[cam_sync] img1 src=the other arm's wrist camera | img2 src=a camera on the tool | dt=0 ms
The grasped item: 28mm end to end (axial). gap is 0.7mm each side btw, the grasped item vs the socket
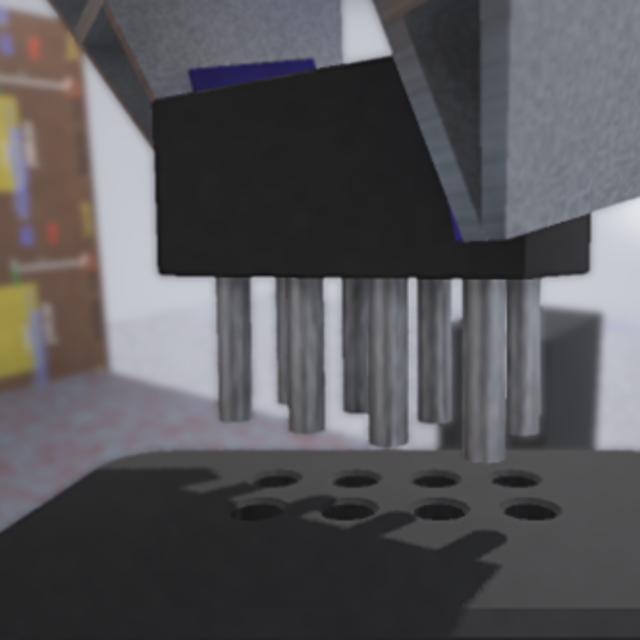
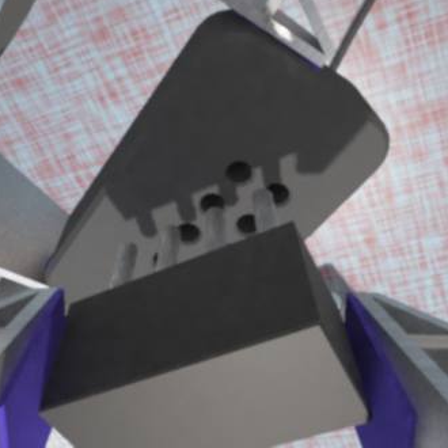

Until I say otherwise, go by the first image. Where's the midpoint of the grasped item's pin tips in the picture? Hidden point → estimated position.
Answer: x=372, y=425
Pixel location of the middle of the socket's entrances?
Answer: x=394, y=492
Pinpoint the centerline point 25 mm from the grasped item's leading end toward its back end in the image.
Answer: x=369, y=132
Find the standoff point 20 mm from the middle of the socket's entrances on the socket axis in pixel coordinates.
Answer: x=393, y=279
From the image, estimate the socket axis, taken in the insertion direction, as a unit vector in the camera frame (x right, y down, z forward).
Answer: [0.00, 1.00, 0.06]
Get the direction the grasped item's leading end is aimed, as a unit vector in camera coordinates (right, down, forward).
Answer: [0.01, 1.00, 0.07]
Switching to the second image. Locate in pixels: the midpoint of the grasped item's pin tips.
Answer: x=203, y=241
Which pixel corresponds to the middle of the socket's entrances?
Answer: x=218, y=229
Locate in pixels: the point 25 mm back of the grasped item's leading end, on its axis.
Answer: x=203, y=390
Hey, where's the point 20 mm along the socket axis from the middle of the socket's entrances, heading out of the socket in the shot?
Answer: x=221, y=322
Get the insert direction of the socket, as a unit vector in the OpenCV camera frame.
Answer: [0.03, -0.45, 0.89]
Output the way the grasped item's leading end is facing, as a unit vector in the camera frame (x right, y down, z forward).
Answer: [0.03, -0.45, 0.89]
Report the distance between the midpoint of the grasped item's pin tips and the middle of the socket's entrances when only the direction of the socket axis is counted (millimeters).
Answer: 7 mm
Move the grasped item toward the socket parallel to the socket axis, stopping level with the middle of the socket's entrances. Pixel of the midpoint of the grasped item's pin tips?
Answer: x=204, y=212
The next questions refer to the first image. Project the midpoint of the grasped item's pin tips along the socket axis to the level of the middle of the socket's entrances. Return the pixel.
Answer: x=372, y=509
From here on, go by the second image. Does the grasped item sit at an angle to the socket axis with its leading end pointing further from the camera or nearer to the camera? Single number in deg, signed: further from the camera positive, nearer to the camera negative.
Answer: 0
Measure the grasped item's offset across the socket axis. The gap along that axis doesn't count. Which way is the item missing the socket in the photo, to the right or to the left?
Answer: It's missing it to the left.
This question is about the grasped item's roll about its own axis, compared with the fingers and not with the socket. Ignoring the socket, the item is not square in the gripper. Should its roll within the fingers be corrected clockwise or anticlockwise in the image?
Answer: Clockwise
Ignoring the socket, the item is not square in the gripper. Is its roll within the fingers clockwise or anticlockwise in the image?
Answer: Anticlockwise
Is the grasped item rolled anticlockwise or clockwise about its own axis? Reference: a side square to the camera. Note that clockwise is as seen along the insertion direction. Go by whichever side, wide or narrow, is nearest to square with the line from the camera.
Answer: anticlockwise
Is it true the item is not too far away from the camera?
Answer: Yes
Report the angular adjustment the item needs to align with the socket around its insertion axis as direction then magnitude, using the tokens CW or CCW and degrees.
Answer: CCW 29
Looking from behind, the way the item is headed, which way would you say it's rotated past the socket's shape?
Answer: Clockwise.
